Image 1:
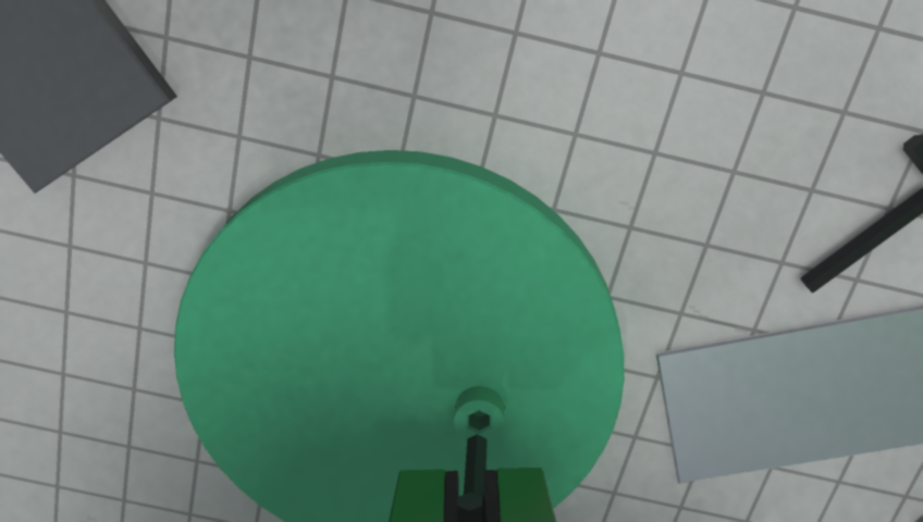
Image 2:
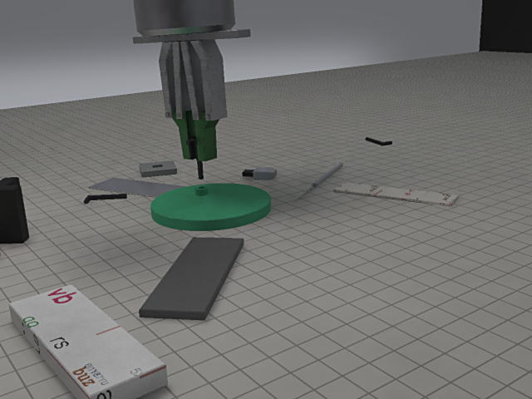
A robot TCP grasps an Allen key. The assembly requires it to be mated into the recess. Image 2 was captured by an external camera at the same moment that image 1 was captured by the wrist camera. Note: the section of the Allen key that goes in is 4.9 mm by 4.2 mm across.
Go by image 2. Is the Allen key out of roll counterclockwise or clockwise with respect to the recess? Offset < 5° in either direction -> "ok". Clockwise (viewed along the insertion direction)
ok

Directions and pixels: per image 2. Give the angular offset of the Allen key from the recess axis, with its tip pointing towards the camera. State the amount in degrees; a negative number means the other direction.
-0.3
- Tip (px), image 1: [477, 442]
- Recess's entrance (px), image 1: [479, 421]
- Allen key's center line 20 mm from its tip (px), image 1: [474, 503]
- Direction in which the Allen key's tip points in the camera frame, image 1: [0.05, -0.39, 0.92]
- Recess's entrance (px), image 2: [201, 187]
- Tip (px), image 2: [201, 179]
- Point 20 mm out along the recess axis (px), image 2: [199, 165]
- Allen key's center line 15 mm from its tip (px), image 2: [199, 162]
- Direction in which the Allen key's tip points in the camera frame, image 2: [0.04, 0.95, 0.31]
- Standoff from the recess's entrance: 7.9 mm
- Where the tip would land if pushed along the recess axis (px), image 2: [201, 187]
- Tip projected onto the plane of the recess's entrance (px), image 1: [478, 421]
